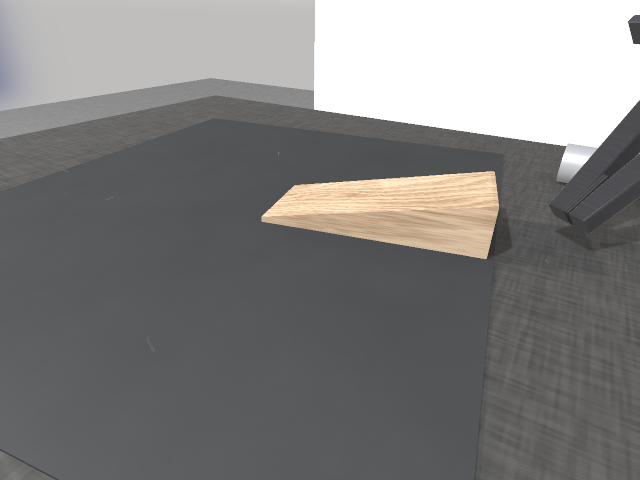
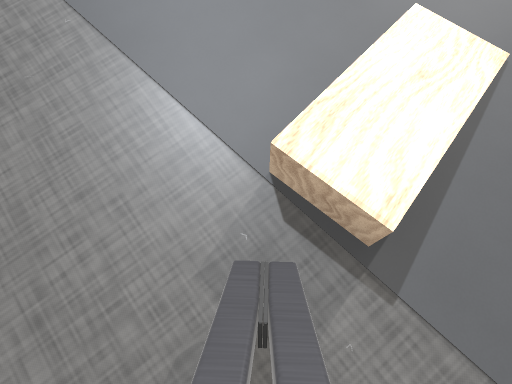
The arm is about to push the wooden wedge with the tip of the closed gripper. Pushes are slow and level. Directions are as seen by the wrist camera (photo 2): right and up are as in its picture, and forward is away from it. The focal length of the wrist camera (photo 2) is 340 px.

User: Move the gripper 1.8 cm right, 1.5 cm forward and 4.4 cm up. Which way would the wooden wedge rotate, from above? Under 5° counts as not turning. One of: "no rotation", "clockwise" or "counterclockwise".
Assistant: clockwise

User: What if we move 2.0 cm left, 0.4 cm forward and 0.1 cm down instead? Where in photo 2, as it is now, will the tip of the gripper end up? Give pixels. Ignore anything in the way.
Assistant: (208, 272)

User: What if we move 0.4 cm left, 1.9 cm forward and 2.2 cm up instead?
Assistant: (252, 205)
